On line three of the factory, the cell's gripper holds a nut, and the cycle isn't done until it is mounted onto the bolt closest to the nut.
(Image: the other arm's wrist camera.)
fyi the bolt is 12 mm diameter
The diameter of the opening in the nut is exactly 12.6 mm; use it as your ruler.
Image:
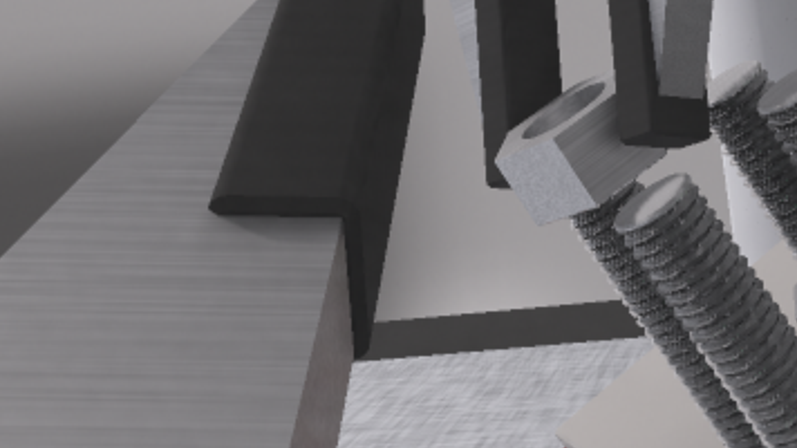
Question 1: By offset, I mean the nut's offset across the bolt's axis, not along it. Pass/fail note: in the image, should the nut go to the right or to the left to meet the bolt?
To the right
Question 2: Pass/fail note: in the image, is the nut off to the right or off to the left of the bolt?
Off to the left
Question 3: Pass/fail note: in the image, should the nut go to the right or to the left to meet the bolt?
To the right
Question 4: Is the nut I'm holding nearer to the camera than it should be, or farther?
It's farther than it should be.
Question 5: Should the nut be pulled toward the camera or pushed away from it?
pulled
